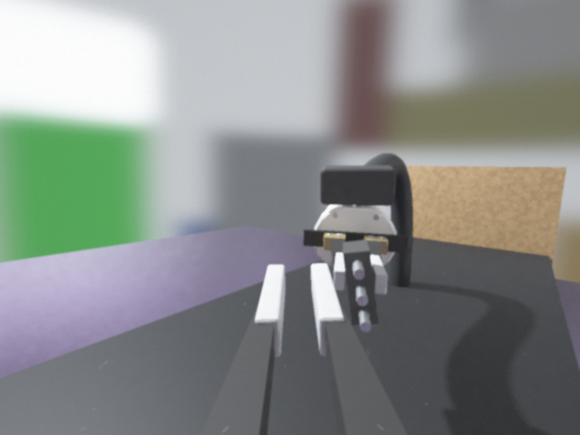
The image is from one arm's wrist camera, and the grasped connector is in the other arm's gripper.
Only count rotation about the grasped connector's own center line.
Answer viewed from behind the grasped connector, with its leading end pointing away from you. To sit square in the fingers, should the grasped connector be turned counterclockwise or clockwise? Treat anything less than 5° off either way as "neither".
Counterclockwise
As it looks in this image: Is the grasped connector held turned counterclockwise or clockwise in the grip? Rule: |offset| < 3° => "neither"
Counterclockwise
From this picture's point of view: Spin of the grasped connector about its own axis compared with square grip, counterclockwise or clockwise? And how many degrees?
Counterclockwise, 10.2°
